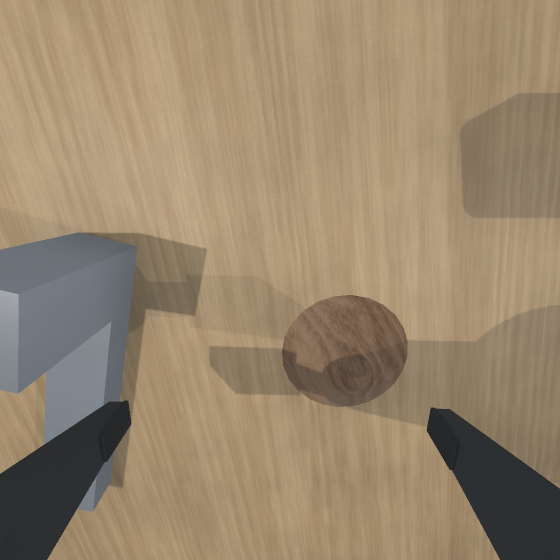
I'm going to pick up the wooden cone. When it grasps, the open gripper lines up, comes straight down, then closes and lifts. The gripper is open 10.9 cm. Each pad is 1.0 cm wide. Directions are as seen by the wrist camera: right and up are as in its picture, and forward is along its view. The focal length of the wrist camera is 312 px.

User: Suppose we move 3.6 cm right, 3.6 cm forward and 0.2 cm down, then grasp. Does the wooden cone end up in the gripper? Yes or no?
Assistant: No

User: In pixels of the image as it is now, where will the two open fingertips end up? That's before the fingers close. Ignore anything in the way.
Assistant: [241, 384] and [467, 389]

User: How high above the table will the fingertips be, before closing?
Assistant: 1.5 cm

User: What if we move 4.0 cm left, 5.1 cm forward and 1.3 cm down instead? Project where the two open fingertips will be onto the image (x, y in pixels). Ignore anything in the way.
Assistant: [100, 394] and [306, 399]

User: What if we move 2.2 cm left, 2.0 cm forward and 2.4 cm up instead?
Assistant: [101, 337] and [353, 342]
